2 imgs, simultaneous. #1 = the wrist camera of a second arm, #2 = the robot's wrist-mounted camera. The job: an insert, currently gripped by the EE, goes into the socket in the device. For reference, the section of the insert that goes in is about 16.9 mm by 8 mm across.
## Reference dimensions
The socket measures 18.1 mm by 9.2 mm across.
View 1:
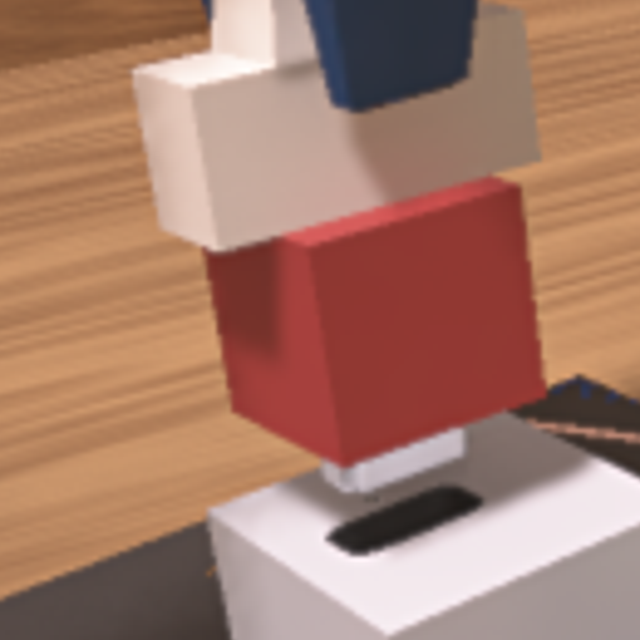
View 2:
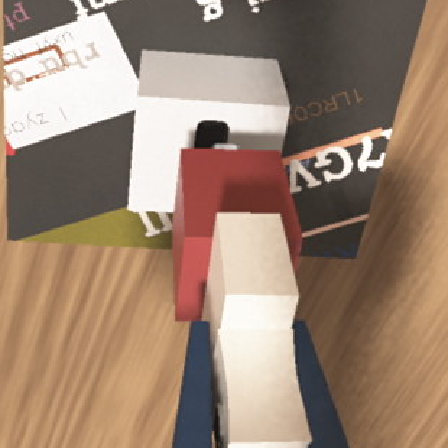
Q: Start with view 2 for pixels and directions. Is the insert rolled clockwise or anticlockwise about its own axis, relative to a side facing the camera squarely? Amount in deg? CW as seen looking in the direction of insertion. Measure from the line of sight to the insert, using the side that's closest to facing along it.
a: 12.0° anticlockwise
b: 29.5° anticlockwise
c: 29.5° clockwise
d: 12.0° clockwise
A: d
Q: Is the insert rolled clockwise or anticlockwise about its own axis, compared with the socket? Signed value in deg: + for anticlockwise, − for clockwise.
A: 0.8
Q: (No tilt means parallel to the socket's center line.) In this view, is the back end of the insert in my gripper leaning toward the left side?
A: No
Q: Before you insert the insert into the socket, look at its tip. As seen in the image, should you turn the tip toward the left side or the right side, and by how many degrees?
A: The right side, 2.0 degrees
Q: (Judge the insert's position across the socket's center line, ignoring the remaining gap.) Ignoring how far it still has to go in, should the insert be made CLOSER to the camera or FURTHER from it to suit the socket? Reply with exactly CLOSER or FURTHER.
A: CLOSER
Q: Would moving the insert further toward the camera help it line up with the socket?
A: Yes
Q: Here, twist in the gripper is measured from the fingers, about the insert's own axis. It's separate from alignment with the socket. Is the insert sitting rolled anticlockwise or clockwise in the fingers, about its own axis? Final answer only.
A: Clockwise
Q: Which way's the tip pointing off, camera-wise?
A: Toward the camera.
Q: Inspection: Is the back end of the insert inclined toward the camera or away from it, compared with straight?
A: The back end is inclined 2.1° away from the camera.
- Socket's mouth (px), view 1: (405, 519)
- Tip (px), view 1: (398, 464)
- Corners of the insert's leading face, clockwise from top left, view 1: (320, 477), (439, 434), (475, 450), (354, 495)
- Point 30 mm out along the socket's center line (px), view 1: (366, 276)
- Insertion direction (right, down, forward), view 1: [0.06, 0.91, 0.42]
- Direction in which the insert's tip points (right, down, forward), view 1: [0.06, 0.93, 0.37]
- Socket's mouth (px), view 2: (210, 146)
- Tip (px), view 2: (221, 167)
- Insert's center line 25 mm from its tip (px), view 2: (232, 250)
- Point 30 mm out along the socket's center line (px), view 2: (216, 240)
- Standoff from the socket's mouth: 5 mm
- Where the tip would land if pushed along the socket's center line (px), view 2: (220, 152)
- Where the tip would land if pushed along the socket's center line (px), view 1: (404, 505)
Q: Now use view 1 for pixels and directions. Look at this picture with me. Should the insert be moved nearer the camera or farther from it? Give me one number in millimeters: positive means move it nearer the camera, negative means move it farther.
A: +3 mm
